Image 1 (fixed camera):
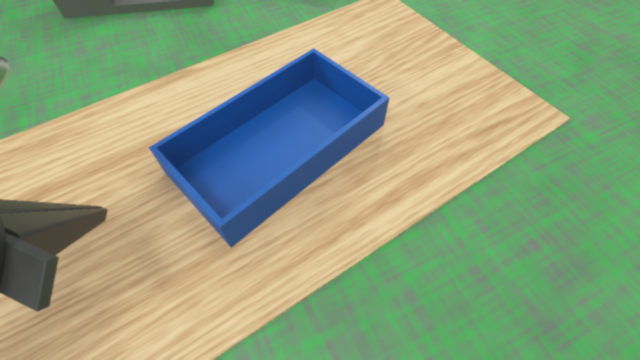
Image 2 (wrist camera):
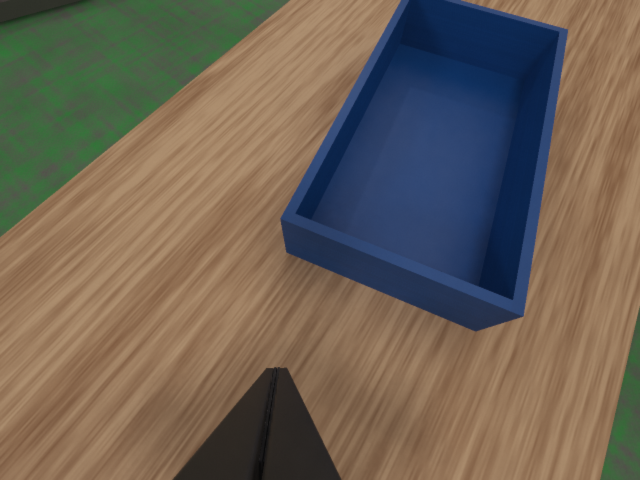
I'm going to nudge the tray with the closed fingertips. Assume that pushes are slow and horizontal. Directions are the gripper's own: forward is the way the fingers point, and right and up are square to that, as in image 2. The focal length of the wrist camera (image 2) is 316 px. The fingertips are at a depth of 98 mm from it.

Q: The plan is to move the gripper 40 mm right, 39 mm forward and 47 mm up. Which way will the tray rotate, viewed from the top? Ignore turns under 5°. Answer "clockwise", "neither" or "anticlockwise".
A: neither

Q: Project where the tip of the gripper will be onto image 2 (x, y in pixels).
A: (387, 206)

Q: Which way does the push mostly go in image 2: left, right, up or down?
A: up

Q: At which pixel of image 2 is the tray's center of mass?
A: (433, 140)

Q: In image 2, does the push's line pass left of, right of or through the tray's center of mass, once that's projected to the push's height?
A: Through it

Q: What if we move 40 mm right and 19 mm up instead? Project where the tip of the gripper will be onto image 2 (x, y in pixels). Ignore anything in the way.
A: (411, 322)

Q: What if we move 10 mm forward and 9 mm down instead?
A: (281, 380)

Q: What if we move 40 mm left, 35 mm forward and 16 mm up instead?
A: (184, 284)
